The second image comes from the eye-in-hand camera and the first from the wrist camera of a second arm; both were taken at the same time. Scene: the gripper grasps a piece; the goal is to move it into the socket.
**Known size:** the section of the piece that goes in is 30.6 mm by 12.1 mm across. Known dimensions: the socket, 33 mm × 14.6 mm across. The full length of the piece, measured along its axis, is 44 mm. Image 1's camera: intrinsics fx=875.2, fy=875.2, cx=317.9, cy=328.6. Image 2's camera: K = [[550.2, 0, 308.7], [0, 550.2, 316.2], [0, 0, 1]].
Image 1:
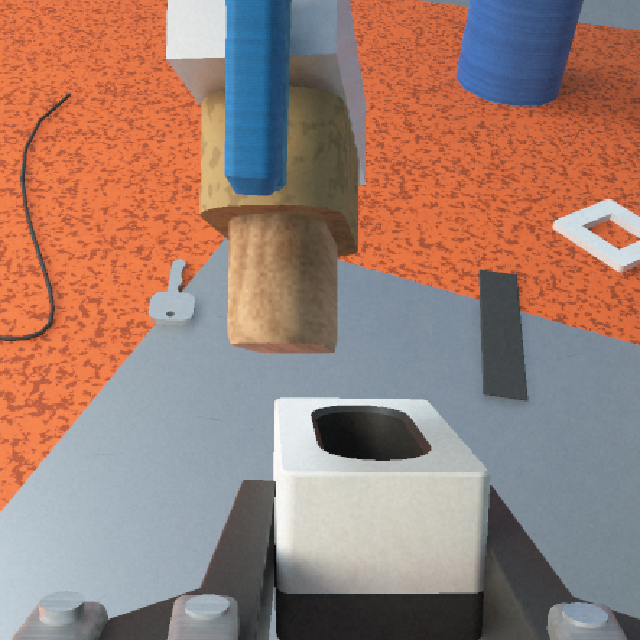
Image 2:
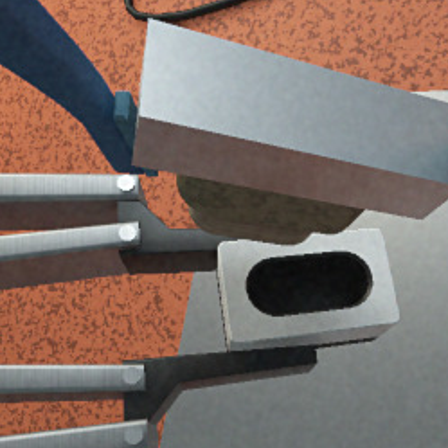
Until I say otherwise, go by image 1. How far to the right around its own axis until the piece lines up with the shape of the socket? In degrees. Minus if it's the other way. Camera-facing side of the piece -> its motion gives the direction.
10
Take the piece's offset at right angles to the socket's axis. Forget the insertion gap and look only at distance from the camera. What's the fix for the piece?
Move it away from the camera.
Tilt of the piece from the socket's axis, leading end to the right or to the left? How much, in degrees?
1° right
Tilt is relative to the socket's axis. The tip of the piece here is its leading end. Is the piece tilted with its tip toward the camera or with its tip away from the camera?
It's tilted 12° with its tip toward the camera.
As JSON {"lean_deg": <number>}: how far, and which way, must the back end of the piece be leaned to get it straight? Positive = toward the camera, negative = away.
{"lean_deg": 12}
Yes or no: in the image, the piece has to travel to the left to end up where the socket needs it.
No
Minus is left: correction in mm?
12.0 mm
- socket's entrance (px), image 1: (366, 429)
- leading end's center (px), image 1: (286, 348)
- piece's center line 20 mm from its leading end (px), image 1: (288, 203)
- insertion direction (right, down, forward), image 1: [-0.02, 0.99, 0.13]
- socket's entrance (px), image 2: (310, 282)
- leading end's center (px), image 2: (250, 218)
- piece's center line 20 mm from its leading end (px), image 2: (276, 177)
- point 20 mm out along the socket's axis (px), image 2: (325, 256)
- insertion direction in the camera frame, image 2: [-0.17, 0.25, 0.95]
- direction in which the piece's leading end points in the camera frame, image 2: [-0.36, 0.27, 0.89]
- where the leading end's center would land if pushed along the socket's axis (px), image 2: (246, 242)
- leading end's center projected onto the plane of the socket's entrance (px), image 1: (284, 456)
